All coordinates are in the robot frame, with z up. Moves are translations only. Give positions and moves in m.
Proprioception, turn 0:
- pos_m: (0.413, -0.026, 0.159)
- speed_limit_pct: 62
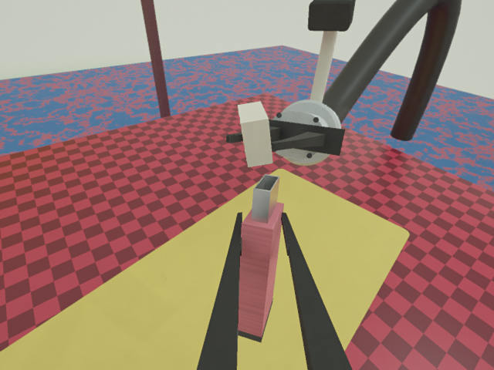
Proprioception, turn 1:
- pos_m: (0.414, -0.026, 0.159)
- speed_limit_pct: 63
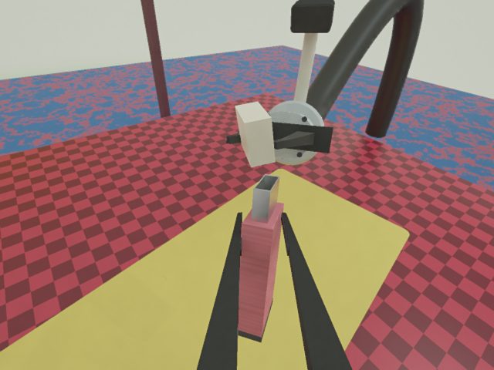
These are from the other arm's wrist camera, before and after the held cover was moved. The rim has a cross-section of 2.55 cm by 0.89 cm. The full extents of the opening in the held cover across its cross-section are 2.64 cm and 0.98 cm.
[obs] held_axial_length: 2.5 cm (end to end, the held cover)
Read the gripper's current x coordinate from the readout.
0.414 m
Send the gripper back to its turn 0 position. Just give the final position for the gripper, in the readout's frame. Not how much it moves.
(0.413, -0.026, 0.159)
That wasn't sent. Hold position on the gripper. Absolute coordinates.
(0.414, -0.026, 0.159)
